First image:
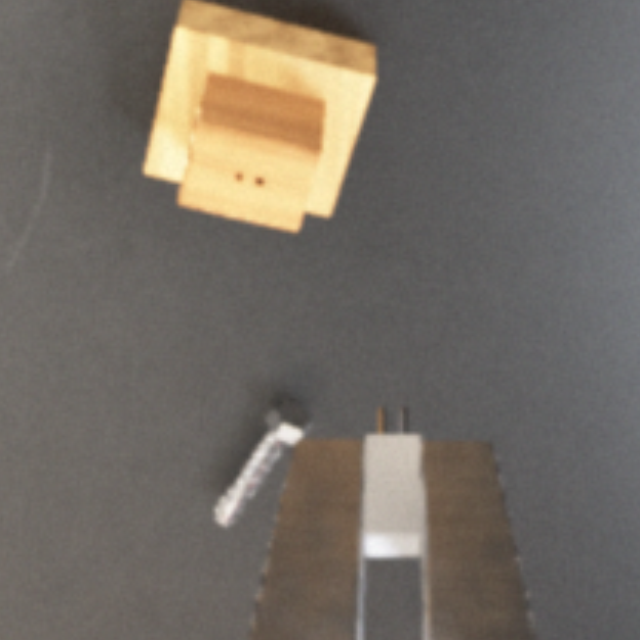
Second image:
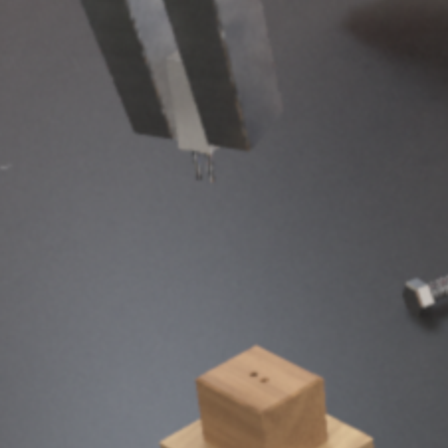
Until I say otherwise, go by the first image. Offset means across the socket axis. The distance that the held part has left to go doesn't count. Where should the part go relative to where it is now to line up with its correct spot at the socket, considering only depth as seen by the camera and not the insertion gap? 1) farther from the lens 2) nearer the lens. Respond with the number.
2

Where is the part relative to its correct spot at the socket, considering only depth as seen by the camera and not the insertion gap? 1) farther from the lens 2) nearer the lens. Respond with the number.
1

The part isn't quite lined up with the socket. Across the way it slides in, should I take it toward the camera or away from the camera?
toward

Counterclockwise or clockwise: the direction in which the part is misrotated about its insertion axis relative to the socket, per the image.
counterclockwise

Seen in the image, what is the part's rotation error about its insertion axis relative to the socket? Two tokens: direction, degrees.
anticlockwise 16

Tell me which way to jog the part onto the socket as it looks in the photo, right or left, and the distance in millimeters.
Left, 19.5 millimeters
